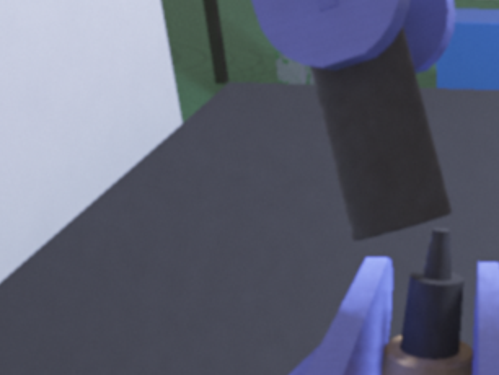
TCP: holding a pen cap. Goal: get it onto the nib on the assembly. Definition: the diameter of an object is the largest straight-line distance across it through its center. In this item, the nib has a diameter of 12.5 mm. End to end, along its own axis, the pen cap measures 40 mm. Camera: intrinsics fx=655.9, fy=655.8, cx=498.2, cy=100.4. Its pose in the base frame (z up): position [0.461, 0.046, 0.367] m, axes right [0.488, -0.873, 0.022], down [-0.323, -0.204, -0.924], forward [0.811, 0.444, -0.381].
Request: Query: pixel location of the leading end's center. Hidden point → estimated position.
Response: [403, 226]

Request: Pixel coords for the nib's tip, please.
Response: [441, 229]

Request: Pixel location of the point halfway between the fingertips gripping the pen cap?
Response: [380, 69]

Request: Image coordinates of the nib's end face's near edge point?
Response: [441, 231]

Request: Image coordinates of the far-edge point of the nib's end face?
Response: [441, 227]

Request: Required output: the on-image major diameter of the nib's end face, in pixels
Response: 18 px

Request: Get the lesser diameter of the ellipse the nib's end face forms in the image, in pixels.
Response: 3 px

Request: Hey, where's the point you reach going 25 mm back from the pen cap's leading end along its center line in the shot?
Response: [365, 77]

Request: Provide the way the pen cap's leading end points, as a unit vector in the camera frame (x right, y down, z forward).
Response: [0.26, 0.96, -0.10]

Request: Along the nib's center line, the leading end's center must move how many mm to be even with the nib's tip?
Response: 5.6 mm

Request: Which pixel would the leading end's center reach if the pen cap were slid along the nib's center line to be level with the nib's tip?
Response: [399, 261]

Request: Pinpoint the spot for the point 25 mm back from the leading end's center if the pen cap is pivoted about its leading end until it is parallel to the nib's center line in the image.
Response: [418, 71]

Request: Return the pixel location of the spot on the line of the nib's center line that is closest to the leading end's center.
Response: [444, 202]

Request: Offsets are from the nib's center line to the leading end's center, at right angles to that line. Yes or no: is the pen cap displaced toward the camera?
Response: Yes

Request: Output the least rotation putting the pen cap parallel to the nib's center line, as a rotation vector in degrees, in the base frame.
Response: [19, 5, -9]

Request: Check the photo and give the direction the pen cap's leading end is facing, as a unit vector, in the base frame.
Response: [-0.27, -0.47, -0.84]

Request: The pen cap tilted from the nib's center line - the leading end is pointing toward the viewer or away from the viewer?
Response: toward

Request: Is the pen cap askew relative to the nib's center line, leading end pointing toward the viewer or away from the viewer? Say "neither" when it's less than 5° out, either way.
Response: toward

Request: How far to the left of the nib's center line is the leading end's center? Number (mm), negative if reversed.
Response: 6.9

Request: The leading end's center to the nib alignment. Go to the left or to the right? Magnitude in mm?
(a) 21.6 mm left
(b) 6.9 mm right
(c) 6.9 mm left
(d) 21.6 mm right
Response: b

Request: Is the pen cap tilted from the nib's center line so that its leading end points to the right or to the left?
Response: right

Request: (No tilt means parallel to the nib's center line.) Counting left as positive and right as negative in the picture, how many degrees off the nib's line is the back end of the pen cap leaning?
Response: 20°
